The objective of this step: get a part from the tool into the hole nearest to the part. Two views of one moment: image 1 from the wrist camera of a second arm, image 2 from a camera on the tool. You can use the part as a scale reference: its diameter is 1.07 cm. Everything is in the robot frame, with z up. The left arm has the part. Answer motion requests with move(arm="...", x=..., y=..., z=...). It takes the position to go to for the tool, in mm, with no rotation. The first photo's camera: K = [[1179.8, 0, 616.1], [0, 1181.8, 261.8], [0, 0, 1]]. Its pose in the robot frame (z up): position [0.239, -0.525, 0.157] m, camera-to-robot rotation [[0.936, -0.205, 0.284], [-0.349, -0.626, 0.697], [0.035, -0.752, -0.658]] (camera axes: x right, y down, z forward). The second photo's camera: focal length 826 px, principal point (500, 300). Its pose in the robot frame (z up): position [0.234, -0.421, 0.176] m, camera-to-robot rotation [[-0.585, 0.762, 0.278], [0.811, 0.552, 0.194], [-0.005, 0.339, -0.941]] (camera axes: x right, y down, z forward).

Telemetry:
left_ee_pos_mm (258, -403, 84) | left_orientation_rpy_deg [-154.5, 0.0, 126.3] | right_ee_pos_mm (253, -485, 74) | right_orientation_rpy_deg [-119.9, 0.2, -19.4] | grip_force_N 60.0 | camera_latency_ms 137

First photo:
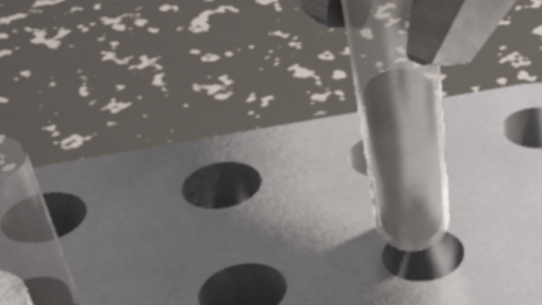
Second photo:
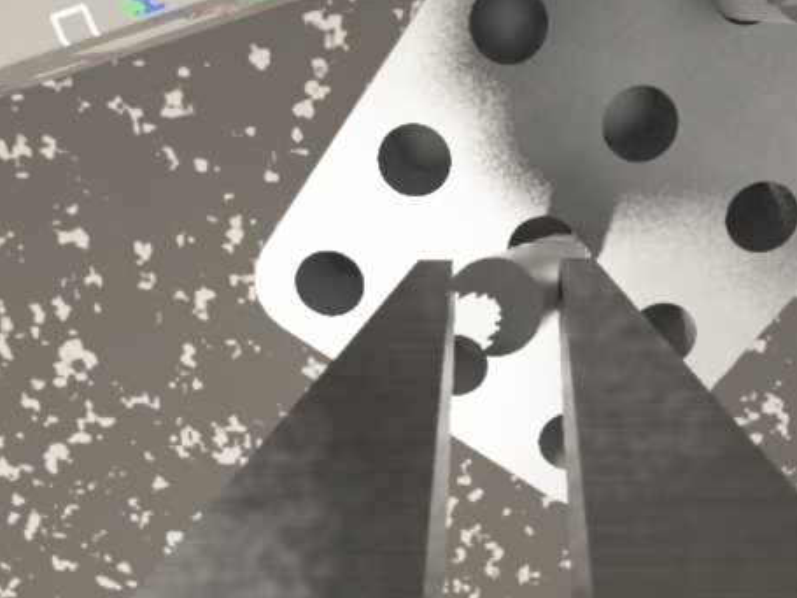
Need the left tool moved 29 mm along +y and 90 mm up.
move(arm="left", x=258, y=-374, z=174)
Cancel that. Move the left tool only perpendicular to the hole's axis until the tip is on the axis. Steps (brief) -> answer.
Now at (258, -403, 84)
Move by (1, -3, 0)
x: 258 + 1 = 259
y: -403 - 3 = -406
z: 84 + 0 = 84
So: move(arm="left", x=259, y=-406, z=84)
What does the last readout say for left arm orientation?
[-154.5, 0.0, 126.3]
